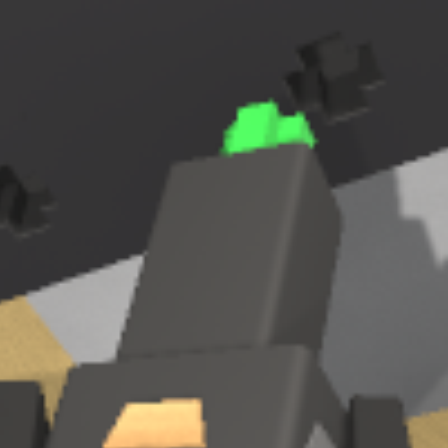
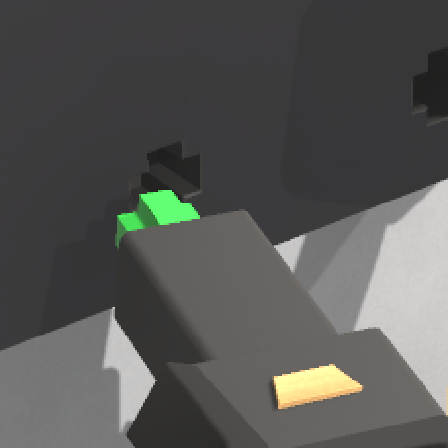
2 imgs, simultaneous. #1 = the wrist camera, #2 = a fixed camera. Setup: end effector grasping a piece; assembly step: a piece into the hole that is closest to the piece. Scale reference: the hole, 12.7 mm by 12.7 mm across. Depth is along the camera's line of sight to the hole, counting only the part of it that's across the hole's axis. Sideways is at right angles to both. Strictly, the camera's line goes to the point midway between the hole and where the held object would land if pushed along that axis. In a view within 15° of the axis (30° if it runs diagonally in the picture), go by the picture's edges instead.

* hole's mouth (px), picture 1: (333, 79)
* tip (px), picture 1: (271, 133)
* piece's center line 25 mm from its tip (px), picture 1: (239, 271)
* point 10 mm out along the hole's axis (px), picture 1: (335, 118)
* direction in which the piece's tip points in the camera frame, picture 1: [0.21, -0.84, 0.51]
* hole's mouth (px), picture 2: (166, 184)
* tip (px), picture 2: (151, 222)
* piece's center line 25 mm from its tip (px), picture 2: (218, 318)
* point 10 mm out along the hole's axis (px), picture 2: (205, 210)
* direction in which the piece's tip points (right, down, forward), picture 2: [-0.44, -0.49, 0.75]
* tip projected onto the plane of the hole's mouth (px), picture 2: (116, 198)
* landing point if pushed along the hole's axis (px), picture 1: (271, 97)
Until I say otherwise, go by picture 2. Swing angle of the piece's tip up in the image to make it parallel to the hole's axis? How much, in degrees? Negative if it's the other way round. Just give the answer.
-13
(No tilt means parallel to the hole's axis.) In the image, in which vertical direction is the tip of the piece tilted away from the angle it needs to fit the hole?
Up
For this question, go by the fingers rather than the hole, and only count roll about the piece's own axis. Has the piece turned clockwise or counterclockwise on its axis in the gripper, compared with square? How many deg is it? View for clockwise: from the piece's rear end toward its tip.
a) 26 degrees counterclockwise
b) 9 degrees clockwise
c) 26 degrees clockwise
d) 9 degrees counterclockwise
a
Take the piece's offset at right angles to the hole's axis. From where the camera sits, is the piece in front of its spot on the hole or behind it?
in front
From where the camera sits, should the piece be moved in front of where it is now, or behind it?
behind
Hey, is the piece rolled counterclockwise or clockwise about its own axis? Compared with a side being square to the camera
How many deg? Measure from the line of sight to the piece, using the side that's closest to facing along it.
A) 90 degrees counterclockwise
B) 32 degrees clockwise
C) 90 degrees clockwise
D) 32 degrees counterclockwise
B
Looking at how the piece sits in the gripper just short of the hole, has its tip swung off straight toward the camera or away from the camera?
Its tip has swung 4° away from the camera.
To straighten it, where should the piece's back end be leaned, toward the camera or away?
It should be leaned away from the camera.
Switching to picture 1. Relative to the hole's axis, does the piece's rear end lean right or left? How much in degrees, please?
10 degrees left
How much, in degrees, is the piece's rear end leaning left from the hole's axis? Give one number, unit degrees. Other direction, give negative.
10
